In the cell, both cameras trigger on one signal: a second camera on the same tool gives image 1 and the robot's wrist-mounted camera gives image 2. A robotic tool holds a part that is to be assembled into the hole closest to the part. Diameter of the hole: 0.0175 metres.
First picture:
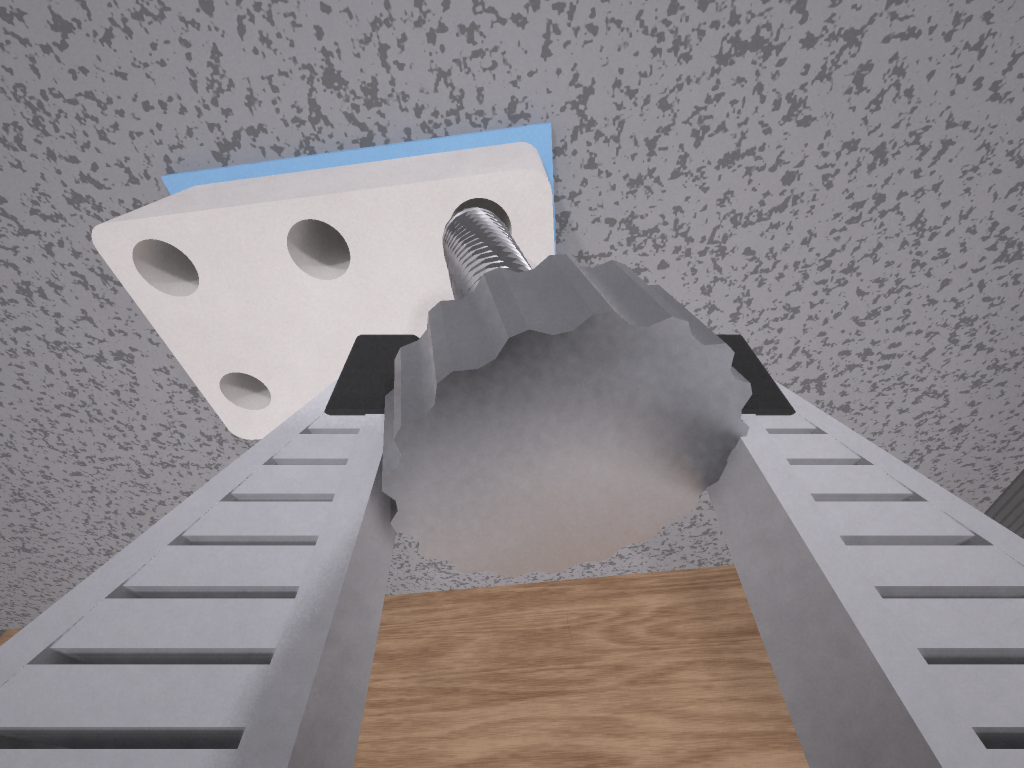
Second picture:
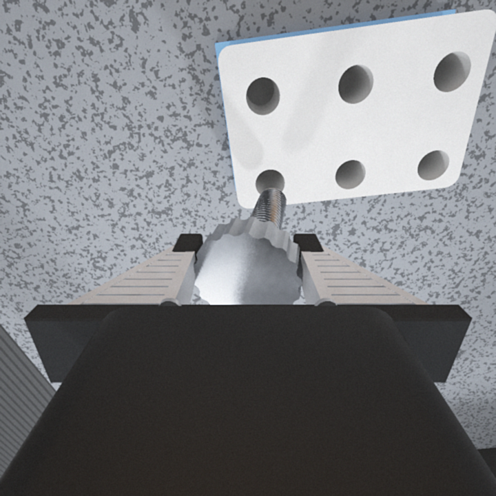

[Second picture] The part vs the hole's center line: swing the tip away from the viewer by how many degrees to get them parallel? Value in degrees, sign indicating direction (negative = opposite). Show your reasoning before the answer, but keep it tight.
Tip at [272, 201]
50 mm back along its center line: [256, 247]
If it were straight, that would be at [281, 249]
The difference has a component of 4.5 px toward the viewer
At about 2.09 px/mm, that's 4.5 / 2.09 = 2.2 mm
Its tail end leans asin(2.2 / 50) = 3° that way, so its tip points away from the viewer
Final answer: -3
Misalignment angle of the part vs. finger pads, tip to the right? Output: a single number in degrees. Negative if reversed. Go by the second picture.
11
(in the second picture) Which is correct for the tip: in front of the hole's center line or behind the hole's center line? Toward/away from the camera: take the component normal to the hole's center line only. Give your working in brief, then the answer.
The second picture: tip at [272, 201], hole at [270, 183]
The first picture: tip at [474, 240], hole at [480, 231]
Let g be the gap along the axis, d the offset away from the second picture's camera, and s the offset to the right in the second picture
s ≈ -0.3 mm
In the second picture it looks 9.3 mm out along the axis: 0.34 g + 0.94 d = 9.3
In the first picture it looks 2.3 mm out along the axis: 0.31 g - 0.88 d + 0.36 s = 2.3
Solving: g = 17.7 mm, d = 3.5 mm
Final answer: Behind
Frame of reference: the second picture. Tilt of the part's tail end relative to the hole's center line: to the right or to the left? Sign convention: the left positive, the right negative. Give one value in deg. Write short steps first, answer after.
Tip at [272, 201]
50 mm back along its center line: [256, 247]
If it were straight, that would be at [281, 249]
The difference has a component of 23.5 px to the left
At about 2.46 px/mm, that's 23.5 / 2.46 = 9.6 mm
Its tail end leans asin(9.6 / 50) = 11° that way, so its tip points to the right
Final answer: 11
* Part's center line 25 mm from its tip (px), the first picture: [493, 284]
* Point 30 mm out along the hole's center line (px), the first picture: [474, 275]
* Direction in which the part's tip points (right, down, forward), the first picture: [-0.20, -0.61, 0.77]
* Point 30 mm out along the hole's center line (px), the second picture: [273, 204]
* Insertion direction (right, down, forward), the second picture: [0.00, -0.52, 0.85]
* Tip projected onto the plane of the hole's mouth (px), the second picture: [270, 189]
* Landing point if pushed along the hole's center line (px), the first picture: [478, 218]
